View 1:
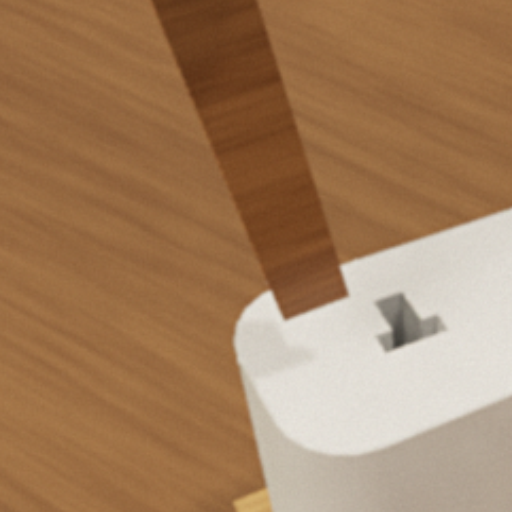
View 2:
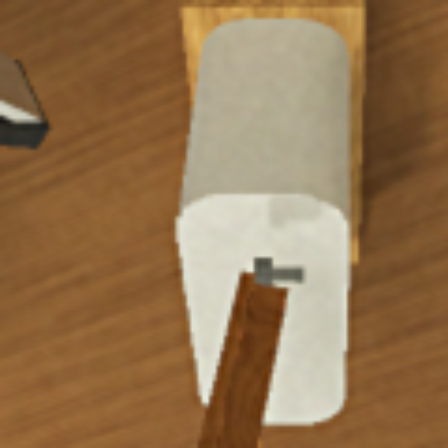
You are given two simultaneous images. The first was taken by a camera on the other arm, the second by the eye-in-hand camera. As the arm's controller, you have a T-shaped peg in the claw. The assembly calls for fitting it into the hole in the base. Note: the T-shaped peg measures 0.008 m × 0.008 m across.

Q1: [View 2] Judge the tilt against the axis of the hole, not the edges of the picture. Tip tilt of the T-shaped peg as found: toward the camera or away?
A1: As found, the tip is tilted 8° away from the camera.
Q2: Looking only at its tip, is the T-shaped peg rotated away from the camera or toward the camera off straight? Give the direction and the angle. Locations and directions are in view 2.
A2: Away from the camera, 8°
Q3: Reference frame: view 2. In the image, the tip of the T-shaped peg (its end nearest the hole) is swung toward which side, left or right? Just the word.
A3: right
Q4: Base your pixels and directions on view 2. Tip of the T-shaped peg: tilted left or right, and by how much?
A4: Right by 6°
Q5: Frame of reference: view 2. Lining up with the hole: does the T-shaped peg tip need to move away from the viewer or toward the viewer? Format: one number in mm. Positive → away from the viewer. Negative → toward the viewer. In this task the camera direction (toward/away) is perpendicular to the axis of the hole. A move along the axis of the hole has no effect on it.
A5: +12.4
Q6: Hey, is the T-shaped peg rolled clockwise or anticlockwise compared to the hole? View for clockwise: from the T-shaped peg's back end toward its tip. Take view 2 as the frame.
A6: clockwise
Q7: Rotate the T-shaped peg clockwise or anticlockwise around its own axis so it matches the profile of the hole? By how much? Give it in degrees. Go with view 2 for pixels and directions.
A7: 4 degrees anticlockwise
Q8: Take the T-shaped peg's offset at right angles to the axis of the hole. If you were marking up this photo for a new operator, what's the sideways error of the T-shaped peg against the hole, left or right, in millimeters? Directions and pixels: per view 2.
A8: Left, 2.4 mm
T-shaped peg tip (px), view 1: (305, 284)
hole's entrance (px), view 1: (402, 318)
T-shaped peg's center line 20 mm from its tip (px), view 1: (266, 177)
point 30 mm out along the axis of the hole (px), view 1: (391, 144)
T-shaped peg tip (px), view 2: (264, 291)
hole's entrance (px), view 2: (279, 274)
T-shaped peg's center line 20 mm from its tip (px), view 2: (244, 378)
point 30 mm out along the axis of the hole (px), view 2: (271, 414)
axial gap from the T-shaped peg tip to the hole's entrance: 13.9 mm
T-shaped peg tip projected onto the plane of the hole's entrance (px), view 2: (268, 228)
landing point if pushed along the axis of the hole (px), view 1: (316, 359)
